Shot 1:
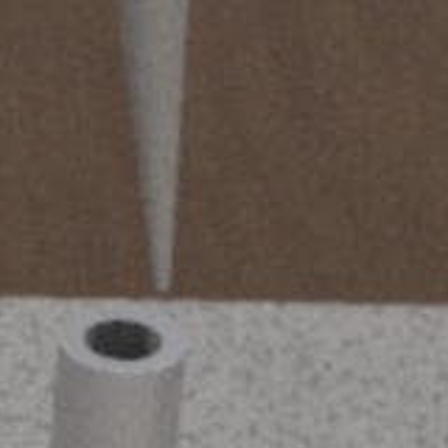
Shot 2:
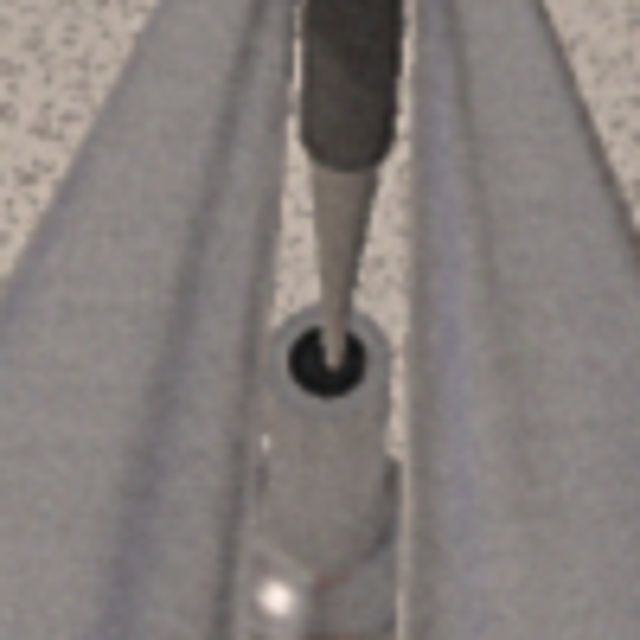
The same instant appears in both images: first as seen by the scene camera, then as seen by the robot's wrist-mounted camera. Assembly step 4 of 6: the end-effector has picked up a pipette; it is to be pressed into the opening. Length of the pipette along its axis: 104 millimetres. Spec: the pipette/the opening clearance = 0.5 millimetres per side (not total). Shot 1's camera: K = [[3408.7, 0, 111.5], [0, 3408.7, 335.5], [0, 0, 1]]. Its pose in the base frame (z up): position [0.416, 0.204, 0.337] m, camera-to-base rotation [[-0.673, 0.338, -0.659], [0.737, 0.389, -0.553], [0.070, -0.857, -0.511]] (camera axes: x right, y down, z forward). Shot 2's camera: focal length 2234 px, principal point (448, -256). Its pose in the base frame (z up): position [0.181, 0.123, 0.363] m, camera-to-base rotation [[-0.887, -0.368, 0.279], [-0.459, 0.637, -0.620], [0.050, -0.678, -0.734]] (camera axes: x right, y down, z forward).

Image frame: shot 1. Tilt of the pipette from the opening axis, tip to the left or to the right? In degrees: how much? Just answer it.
right, 6°
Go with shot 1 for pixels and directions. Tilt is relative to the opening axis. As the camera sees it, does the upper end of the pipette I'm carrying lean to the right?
No
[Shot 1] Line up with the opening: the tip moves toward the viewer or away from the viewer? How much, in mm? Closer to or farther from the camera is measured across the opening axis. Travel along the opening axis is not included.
away, 0.1 mm
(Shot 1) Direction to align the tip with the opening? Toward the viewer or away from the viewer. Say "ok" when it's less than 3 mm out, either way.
ok
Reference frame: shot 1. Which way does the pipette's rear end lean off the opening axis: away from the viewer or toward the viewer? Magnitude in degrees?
away, 2°
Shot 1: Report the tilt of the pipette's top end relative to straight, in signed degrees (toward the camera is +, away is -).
-2°
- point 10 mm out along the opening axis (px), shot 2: (329, 303)
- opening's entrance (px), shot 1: (123, 340)
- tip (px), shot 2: (333, 361)
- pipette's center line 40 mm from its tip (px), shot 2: (353, 35)
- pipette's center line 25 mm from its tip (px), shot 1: (153, 14)
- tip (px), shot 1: (161, 287)
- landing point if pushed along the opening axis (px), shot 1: (156, 343)
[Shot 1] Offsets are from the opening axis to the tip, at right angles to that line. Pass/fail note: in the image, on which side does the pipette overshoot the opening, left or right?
Right
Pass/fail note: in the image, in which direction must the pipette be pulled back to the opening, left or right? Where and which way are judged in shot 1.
Left
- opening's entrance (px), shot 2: (327, 361)
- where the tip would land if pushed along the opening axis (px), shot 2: (332, 393)
